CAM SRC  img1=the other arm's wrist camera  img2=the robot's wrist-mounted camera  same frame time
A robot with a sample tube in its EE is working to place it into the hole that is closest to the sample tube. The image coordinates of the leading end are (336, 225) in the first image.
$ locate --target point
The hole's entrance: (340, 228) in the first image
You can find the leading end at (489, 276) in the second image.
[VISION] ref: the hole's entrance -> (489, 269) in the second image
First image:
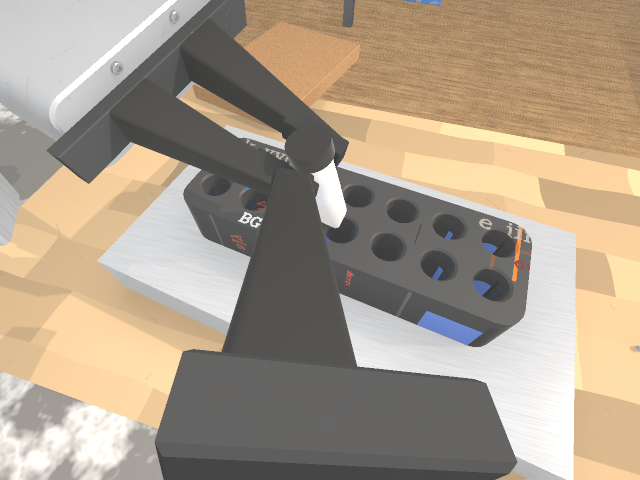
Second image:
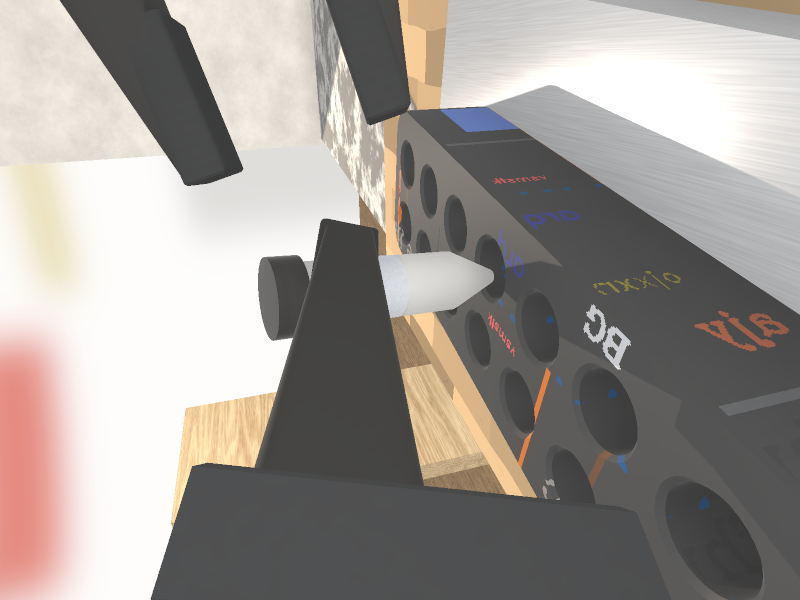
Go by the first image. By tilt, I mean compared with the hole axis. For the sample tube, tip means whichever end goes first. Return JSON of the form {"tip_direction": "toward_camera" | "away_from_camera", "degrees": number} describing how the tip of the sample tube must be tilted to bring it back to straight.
{"tip_direction": "toward_camera", "degrees": 6}
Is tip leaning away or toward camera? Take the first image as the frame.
away
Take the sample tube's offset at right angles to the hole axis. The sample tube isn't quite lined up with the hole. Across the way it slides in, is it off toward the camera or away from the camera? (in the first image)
away
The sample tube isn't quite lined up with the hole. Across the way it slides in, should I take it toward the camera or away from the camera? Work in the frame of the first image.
toward
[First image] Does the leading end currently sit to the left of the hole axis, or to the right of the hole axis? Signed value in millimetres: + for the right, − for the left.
-3
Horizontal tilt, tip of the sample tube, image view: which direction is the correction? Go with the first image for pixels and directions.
Left
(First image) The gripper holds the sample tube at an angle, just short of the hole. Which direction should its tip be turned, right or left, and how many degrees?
Left, 13 degrees
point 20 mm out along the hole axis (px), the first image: (343, 205)
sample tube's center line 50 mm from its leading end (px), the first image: (315, 165)
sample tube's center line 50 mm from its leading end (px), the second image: (325, 293)
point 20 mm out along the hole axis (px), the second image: (424, 278)
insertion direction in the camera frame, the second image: [0.96, -0.14, 0.23]
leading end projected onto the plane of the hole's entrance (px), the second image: (493, 275)
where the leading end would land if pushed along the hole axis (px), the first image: (336, 226)
